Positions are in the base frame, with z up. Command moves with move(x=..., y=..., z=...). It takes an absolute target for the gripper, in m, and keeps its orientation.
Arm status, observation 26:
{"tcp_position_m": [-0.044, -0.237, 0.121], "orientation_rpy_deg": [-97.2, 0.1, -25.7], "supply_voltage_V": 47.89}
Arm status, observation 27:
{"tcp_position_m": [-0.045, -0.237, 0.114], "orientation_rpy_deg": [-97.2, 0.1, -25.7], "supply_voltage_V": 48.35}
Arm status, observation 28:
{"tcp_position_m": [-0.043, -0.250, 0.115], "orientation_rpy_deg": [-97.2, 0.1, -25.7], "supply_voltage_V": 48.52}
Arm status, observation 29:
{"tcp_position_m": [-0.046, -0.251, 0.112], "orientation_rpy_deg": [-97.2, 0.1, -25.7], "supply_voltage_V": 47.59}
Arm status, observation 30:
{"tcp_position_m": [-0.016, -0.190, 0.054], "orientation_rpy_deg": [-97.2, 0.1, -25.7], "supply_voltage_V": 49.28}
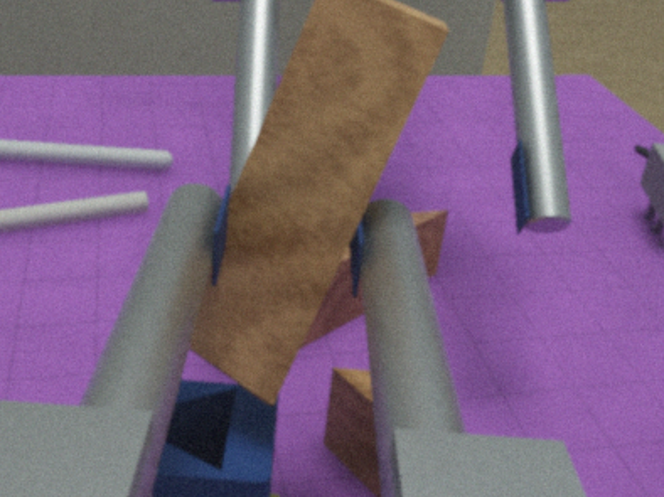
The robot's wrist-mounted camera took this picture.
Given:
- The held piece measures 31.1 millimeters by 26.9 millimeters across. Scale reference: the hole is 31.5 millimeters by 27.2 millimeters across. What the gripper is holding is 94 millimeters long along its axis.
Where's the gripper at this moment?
[-0.016, -0.190, 0.054]
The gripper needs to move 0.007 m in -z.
move(x=-0.016, y=-0.190, z=0.047)
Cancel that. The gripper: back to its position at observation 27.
move(x=-0.045, y=-0.237, z=0.114)
